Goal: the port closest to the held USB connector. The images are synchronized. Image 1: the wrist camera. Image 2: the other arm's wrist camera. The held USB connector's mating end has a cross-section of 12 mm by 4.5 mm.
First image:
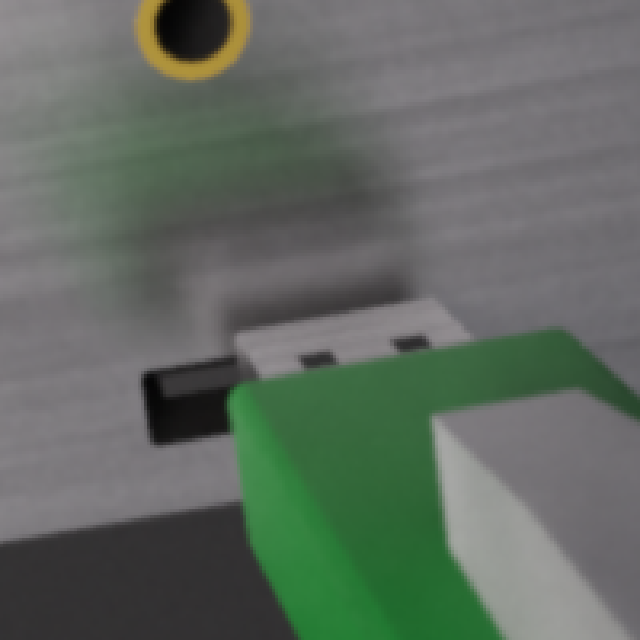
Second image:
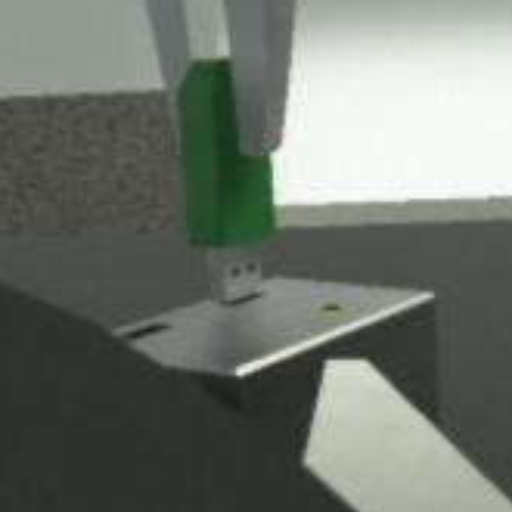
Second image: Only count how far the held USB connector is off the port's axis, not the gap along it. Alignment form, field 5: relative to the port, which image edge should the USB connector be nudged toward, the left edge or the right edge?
Right edge
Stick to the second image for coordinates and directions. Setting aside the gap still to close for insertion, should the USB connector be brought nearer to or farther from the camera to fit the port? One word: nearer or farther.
farther
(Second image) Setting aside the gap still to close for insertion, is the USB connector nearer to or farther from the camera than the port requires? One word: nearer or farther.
nearer
